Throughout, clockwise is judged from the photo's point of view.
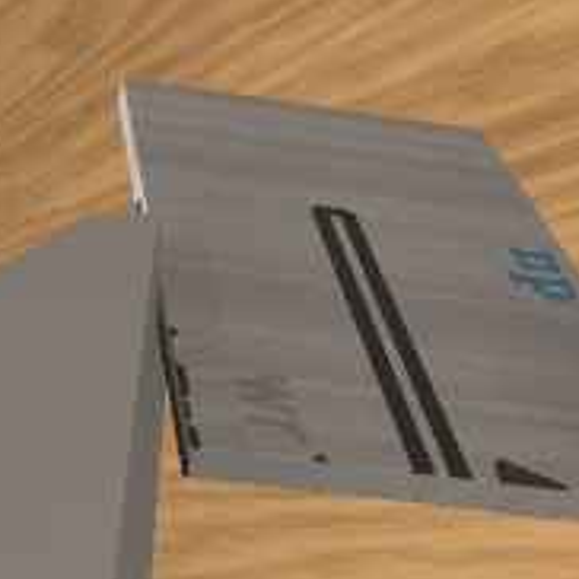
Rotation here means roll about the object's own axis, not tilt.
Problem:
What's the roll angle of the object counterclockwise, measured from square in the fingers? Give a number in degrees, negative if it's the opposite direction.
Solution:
-14
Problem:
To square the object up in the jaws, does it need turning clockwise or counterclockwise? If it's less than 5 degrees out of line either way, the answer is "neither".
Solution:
Counterclockwise
